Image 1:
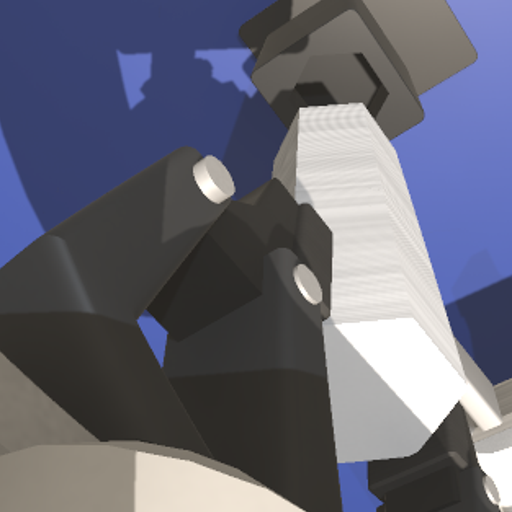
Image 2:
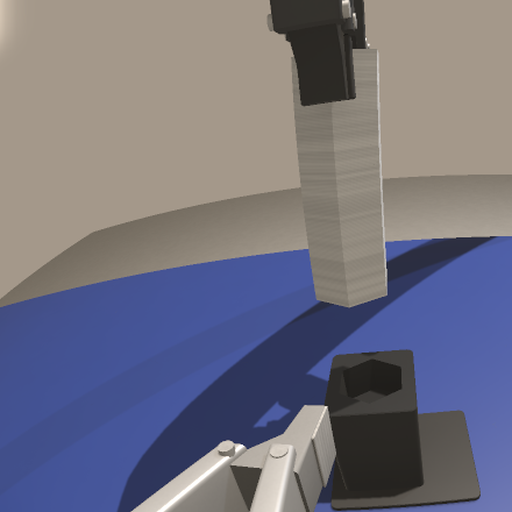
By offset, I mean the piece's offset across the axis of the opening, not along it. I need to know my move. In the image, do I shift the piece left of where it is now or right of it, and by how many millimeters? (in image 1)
Right of it, 1.3 mm
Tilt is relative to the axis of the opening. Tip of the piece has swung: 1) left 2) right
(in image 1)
1
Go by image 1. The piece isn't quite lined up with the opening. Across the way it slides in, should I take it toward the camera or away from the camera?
toward
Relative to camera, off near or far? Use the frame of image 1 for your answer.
Far
